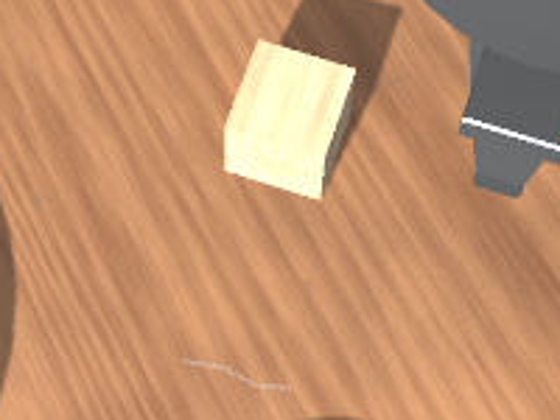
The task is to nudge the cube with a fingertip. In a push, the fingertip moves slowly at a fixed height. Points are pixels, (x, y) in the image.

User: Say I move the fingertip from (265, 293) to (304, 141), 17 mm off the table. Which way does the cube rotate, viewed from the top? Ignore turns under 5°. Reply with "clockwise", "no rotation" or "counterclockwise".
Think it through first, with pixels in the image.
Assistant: In the image, it goes mostly up.
The center of mass is at (289, 120). Projected to the push's height, it's at (290, 110).
The push's line passes right of the center of mass.
Pushing up, right of the center of mass, turns it counterclockwise.
Answer: counterclockwise
